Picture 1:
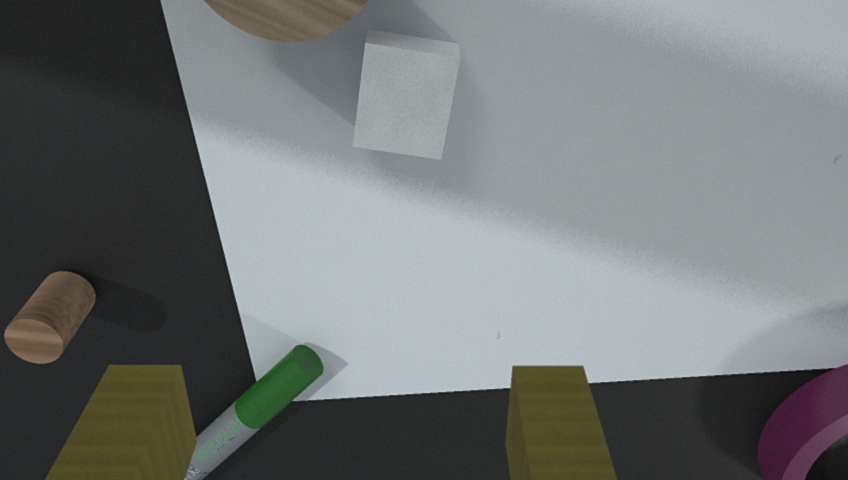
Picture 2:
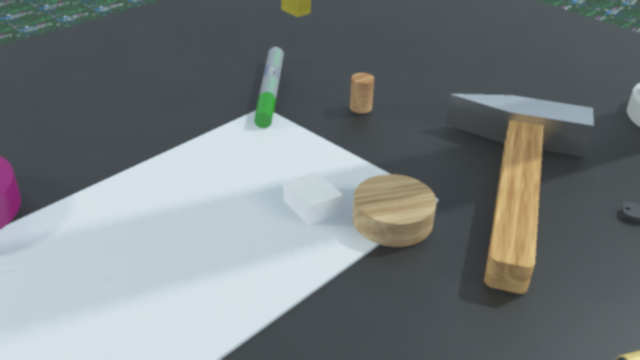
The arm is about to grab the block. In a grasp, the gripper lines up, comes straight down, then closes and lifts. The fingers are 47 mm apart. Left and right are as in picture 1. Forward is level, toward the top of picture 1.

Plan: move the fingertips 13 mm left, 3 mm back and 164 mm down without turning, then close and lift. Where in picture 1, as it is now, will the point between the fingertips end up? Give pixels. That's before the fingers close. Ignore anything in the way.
(351, 74)

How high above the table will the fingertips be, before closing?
0 mm

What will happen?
A finger hits the block on the way in.

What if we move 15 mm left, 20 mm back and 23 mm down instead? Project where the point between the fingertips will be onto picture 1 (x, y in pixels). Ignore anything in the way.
(287, 401)

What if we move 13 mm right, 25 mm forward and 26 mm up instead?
(450, 396)

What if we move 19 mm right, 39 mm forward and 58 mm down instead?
(466, 34)

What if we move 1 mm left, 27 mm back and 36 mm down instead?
(365, 383)
